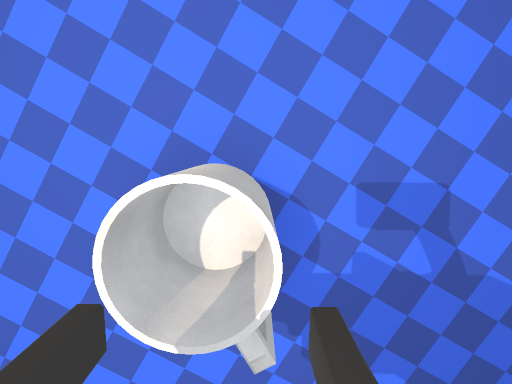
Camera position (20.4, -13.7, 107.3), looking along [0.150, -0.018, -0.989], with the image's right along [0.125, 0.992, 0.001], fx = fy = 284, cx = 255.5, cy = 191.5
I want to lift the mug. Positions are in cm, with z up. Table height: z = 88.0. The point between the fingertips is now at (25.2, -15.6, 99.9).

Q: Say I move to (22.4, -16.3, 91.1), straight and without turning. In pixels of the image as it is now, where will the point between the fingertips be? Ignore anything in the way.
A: (214, 190)

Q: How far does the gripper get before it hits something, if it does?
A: About 4.2 cm

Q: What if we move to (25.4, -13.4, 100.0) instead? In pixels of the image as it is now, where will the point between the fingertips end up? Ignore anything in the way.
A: (287, 330)

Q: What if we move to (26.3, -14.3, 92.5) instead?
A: (258, 259)

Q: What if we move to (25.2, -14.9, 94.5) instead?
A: (242, 254)

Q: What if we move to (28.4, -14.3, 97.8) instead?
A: (266, 367)
